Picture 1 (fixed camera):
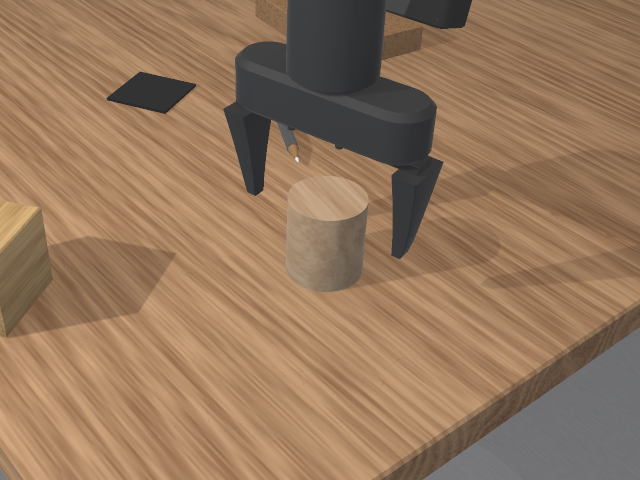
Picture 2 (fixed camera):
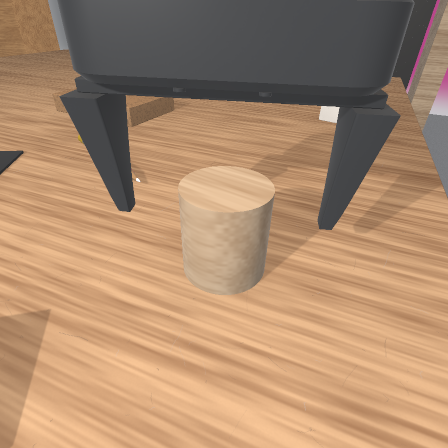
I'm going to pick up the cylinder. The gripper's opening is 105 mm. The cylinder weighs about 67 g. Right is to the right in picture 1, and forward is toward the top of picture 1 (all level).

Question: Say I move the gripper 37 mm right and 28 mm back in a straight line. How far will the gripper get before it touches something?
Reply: About 30 mm
